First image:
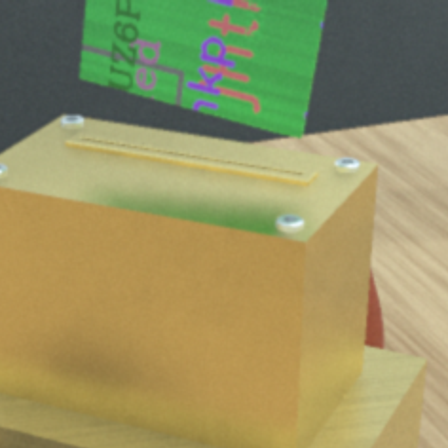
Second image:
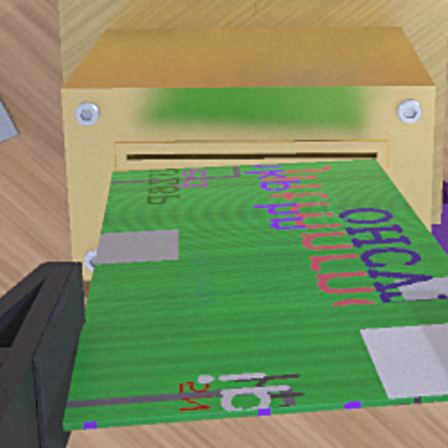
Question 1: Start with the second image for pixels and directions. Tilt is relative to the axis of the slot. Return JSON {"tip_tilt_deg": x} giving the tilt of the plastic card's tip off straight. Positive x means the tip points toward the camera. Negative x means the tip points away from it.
{"tip_tilt_deg": -5}
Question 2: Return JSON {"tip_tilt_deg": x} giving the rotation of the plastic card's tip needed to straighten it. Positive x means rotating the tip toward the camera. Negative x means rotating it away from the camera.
{"tip_tilt_deg": 5}
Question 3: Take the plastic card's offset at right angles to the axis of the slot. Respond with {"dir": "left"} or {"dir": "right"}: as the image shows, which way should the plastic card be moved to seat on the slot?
{"dir": "right"}
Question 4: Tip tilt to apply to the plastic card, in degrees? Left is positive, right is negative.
-6°
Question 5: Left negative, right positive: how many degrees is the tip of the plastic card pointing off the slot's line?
-6°
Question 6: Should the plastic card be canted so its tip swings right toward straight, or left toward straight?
Right
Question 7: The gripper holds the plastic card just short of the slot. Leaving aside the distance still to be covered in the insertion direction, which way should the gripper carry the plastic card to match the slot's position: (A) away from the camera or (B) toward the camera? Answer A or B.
A
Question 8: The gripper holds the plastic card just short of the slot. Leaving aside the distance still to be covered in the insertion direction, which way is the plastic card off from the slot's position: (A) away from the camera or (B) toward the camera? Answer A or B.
B
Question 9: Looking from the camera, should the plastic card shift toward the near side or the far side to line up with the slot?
Far side
